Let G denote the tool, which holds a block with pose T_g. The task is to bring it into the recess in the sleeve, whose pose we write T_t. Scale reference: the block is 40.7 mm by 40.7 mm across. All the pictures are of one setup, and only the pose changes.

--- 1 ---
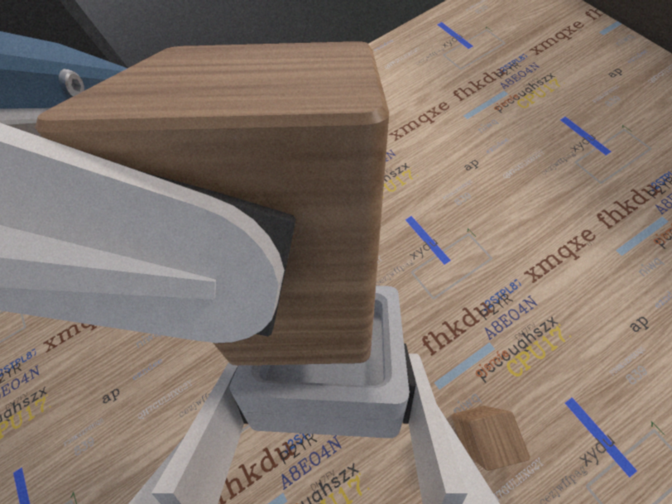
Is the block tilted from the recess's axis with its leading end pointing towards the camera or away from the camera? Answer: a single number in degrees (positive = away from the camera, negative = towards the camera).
10

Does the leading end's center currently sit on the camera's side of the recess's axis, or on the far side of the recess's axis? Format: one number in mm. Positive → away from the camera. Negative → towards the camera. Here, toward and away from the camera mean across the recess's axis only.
-2.2

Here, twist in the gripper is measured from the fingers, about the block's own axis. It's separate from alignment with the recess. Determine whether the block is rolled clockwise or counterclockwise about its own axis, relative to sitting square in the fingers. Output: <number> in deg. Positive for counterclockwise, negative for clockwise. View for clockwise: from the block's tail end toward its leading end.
0

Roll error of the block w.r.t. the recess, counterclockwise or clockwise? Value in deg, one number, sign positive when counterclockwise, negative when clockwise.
4

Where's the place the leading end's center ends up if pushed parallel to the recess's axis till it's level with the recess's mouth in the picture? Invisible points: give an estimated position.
(310, 337)

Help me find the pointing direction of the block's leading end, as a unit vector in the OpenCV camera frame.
[0.02, 0.63, 0.78]

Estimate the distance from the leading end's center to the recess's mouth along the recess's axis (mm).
14.8

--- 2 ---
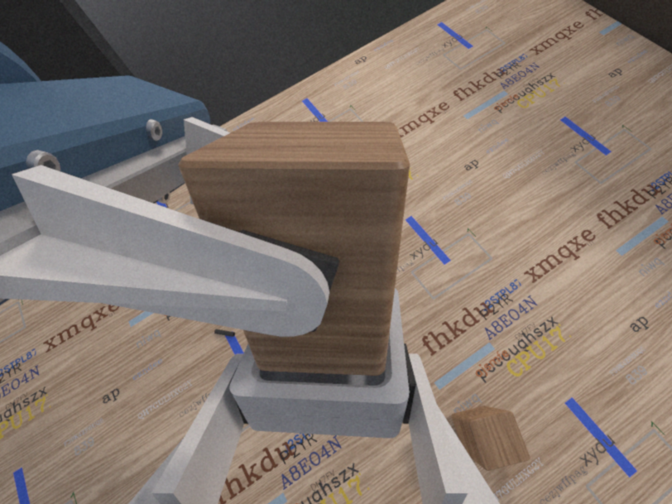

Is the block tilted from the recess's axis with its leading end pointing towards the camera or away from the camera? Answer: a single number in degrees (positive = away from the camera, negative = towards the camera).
0

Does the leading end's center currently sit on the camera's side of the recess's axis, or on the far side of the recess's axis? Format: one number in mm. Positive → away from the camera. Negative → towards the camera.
0.0

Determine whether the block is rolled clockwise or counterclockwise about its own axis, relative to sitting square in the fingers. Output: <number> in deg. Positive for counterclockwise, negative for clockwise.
0

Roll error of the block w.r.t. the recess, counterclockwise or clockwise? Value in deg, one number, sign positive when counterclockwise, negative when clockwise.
0

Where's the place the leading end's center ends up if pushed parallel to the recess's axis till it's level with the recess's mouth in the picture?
(327, 330)

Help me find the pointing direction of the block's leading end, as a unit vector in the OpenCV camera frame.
[0.01, 0.76, 0.65]

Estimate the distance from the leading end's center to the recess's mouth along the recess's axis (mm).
2.1

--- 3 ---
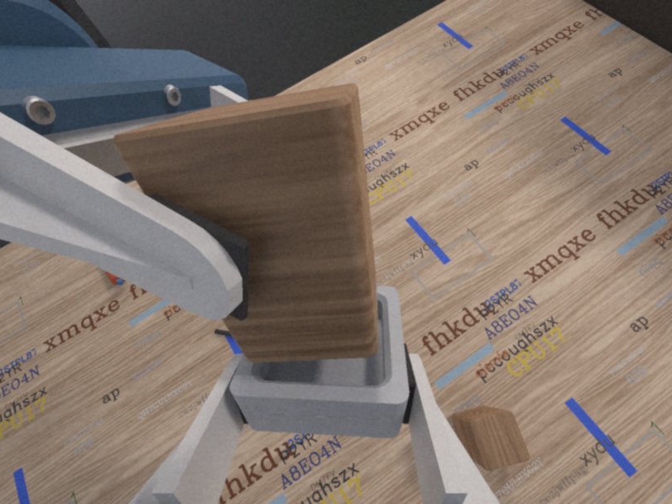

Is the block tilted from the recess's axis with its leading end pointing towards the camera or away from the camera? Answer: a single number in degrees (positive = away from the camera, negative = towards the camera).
-2

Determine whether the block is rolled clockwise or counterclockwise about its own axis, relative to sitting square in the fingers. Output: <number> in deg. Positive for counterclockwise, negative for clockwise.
19

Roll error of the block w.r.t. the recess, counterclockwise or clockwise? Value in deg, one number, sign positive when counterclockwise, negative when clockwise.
0

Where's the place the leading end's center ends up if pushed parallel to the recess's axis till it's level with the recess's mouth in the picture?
(321, 330)

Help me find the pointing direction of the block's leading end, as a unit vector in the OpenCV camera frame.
[0.14, 0.76, 0.64]

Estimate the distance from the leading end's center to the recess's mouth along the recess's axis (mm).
8.6

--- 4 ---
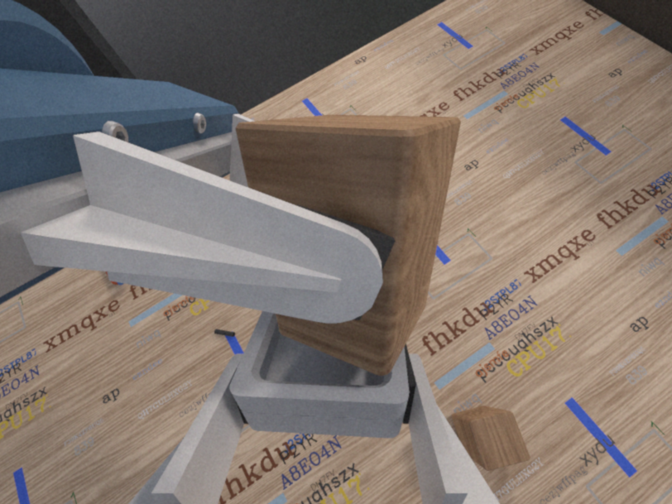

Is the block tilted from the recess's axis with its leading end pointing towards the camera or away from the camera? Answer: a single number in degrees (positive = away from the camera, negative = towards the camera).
-5

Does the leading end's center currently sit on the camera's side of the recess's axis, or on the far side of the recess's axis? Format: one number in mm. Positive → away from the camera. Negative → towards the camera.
1.3

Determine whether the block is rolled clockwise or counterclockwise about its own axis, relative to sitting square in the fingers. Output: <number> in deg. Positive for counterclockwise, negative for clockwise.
-27

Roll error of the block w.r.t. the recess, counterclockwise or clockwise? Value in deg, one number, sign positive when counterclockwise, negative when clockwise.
-25

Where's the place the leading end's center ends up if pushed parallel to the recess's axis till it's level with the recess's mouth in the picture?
(356, 326)

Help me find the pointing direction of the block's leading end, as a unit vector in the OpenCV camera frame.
[0.01, 0.81, 0.59]

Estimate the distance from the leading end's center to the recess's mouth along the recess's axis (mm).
4.5

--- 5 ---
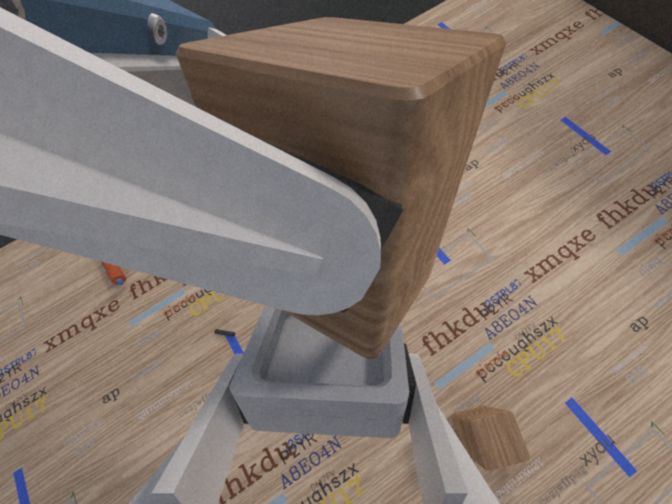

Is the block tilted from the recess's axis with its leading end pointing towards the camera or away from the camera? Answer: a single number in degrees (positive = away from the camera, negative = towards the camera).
10

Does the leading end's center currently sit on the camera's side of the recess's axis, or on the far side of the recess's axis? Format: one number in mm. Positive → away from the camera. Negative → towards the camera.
2.3

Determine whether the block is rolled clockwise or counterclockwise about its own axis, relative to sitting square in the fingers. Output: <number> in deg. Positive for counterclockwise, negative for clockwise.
-29

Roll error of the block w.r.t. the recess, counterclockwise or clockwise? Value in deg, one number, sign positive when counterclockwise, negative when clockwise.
-29

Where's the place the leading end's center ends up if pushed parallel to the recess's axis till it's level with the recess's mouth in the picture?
(351, 324)

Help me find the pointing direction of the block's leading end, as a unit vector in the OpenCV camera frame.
[-0.01, 0.63, 0.78]

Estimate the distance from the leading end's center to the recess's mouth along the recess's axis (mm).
18.3

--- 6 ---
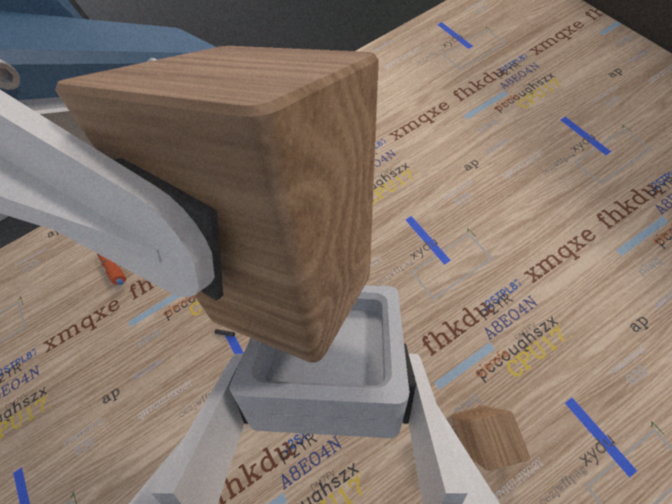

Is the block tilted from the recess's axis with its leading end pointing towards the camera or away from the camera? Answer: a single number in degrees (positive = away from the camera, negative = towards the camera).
8

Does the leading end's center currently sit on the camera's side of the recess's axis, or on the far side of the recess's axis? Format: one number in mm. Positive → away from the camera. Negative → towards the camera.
4.6

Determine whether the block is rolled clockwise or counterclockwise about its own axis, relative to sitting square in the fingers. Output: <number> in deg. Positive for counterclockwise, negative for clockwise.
0

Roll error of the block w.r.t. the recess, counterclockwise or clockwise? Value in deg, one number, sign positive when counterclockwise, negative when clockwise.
-21

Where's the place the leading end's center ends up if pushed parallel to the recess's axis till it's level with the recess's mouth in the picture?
(300, 325)

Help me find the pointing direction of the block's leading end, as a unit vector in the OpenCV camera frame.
[0.02, 0.66, 0.75]

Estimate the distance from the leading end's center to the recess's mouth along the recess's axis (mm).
14.8

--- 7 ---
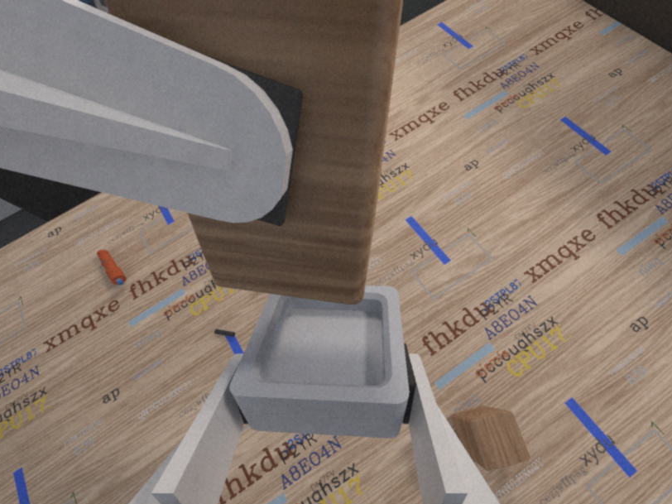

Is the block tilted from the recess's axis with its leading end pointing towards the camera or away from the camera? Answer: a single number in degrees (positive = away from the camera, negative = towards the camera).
4

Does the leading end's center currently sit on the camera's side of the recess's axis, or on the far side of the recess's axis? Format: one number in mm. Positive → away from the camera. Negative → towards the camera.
6.6

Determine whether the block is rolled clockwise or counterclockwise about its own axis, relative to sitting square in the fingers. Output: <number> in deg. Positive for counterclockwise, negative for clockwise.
-2

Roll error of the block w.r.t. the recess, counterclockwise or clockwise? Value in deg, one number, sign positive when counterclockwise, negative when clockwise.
-4

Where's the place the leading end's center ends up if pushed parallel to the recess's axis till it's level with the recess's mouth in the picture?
(313, 319)

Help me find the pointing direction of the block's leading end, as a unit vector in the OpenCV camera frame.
[-0.06, 0.71, 0.70]

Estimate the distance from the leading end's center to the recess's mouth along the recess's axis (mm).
29.5

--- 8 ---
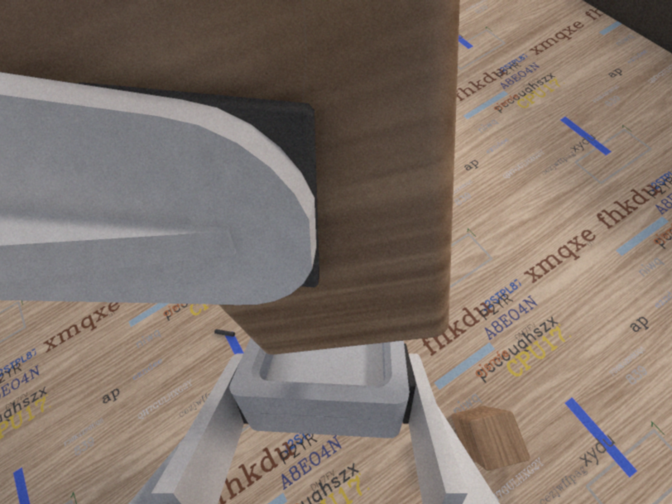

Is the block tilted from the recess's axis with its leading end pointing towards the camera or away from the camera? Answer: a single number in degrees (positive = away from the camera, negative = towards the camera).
8

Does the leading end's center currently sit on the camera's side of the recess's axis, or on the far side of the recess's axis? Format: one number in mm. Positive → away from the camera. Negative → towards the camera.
-13.1

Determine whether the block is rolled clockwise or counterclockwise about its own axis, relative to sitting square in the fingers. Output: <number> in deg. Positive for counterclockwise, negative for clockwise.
1

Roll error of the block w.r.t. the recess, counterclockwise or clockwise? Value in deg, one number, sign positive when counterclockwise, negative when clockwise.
1

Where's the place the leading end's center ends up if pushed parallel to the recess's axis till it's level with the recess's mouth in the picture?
(352, 358)

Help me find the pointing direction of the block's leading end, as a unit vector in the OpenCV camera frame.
[0.24, 0.63, 0.74]

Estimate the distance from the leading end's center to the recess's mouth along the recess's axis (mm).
33.2
